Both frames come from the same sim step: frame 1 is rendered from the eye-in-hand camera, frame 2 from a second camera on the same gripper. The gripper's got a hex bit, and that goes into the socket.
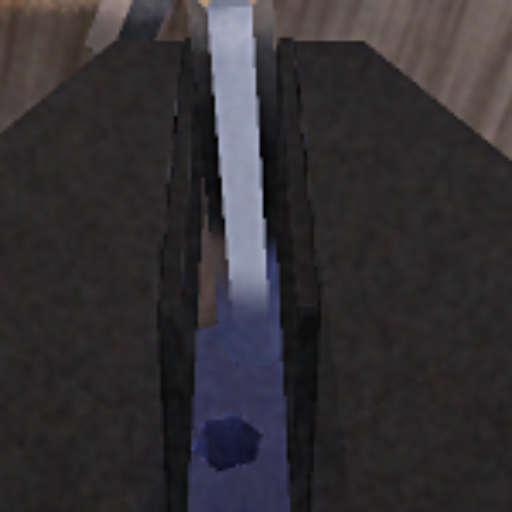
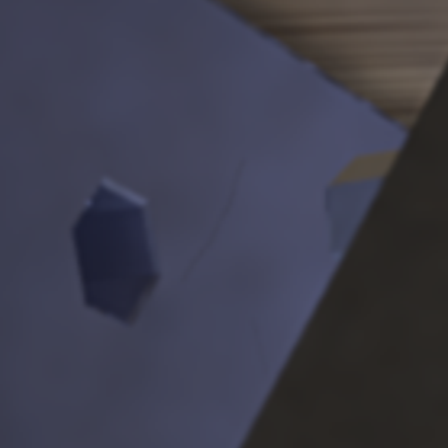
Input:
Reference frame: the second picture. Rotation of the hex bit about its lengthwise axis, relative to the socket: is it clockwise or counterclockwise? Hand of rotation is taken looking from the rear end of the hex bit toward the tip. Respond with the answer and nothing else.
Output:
clockwise
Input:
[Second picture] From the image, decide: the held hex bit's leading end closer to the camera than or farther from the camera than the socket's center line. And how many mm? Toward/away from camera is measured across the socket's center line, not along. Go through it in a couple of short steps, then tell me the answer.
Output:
The second picture: tip at (352, 223), socket at (117, 252)
The first picture: tip at (254, 346), socket at (227, 440)
Let g be the gap along the axis, d the offset away from the second picture's camera, and s the offset downward in the second picture
s ≈ 0.2 mm
In the second picture it looks 10.2 mm out along the axis: 0.81 g + 0.58 d = 10.2
In the first picture it looks 3.1 mm across the axis (right is positive): 0.85 d + 0.53 s = 3.1
Solving: g = 10.1 mm, d = 3.5 mm
Answer: farther, 3.5 mm
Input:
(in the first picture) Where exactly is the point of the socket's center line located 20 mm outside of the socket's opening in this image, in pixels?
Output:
(212, 278)
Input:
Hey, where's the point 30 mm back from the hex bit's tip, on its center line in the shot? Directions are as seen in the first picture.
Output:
(233, 48)
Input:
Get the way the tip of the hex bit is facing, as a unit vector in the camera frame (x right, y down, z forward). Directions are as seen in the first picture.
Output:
[0.06, 0.83, 0.55]
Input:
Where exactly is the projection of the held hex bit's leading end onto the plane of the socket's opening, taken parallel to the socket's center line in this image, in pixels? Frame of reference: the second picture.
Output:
(163, 250)
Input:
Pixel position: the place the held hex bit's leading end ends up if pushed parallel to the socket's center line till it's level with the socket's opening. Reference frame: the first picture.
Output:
(259, 422)
